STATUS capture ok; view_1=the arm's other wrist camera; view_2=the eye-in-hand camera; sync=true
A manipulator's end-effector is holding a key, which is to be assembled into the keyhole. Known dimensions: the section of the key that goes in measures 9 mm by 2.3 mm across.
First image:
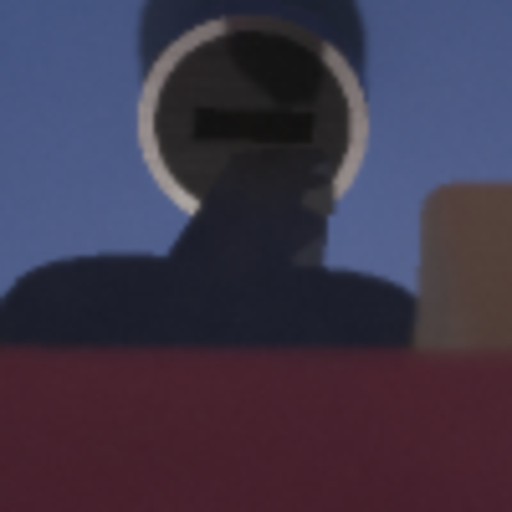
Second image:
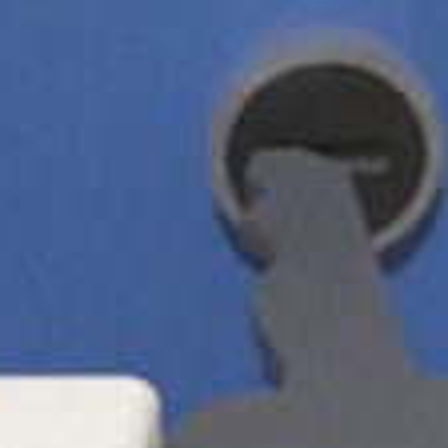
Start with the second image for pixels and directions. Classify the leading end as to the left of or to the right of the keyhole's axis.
Left
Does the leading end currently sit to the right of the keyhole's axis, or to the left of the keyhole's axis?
Left
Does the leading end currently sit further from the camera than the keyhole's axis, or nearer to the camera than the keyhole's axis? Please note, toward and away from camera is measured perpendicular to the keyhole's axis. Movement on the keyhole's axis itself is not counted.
Nearer
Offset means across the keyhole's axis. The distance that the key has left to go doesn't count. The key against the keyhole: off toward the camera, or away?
toward the camera
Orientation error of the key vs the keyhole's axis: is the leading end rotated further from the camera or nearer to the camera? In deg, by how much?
5° nearer
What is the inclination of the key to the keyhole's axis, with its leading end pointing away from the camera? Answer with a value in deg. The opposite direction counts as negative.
-5
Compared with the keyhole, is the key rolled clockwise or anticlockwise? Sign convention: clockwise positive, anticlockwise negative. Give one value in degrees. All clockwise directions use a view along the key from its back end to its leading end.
0
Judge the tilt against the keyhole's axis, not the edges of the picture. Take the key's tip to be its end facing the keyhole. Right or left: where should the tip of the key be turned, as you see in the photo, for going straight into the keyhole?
right
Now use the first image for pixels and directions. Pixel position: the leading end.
(299, 162)
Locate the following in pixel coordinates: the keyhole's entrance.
(252, 125)
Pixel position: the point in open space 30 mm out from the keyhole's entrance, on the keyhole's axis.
(220, 275)
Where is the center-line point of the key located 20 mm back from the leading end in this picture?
(259, 237)
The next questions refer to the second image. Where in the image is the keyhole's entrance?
(326, 157)
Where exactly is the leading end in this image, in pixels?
(276, 162)
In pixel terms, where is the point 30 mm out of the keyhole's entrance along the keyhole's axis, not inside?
(357, 353)
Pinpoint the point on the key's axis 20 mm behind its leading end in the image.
(319, 310)
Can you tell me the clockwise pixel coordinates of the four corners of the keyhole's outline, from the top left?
(263, 143), (389, 139), (388, 170), (263, 174)
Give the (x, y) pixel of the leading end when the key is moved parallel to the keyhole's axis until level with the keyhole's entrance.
(274, 140)
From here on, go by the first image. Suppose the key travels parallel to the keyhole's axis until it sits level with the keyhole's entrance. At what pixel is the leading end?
(302, 145)
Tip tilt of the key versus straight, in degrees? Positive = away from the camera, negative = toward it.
+4°
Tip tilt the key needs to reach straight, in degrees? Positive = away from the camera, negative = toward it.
-4°
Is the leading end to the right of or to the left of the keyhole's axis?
Right
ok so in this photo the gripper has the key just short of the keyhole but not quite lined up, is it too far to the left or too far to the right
too far to the right
